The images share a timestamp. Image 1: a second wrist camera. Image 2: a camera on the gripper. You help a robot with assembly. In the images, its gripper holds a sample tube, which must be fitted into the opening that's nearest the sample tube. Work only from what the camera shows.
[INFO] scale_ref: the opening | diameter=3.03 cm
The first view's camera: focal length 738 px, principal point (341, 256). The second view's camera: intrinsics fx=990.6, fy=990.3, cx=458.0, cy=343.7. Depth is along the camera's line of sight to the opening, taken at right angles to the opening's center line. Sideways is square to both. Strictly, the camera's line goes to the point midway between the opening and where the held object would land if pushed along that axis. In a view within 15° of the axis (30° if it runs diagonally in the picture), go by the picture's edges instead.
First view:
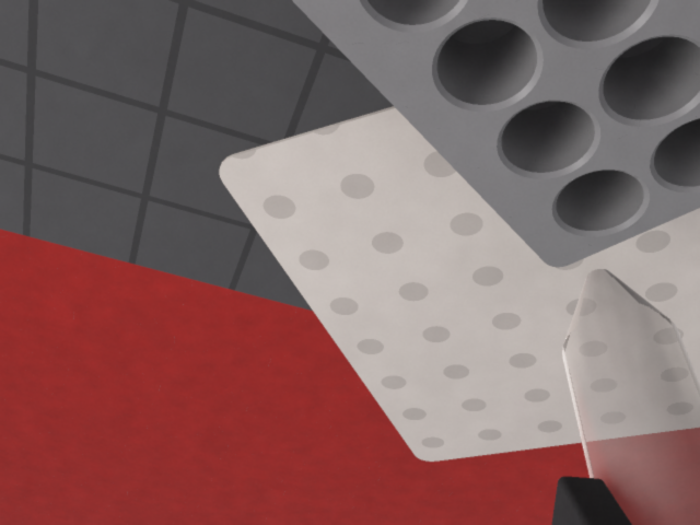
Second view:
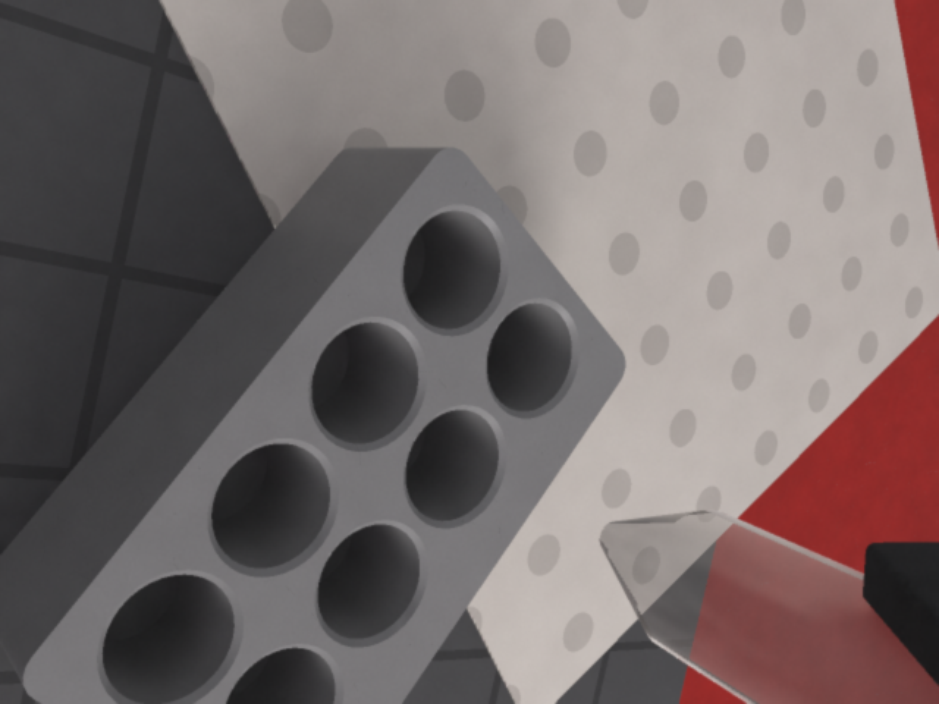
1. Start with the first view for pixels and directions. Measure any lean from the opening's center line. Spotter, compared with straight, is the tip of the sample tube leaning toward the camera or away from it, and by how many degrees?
Away from the camera, 5.9°

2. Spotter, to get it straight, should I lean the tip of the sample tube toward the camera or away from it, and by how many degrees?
Toward the camera, 5.9°

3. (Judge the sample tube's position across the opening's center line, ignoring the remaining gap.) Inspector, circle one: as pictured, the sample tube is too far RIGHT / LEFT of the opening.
Right

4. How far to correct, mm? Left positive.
6 mm

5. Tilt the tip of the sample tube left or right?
Right

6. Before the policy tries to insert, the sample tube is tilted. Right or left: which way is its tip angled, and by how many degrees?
Left, 3.1 degrees

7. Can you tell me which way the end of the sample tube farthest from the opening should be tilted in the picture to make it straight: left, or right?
Left

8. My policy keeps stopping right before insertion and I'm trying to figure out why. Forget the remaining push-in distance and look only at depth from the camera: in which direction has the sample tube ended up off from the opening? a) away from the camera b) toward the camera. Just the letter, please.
b

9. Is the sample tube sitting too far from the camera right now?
No

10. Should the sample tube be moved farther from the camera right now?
Yes
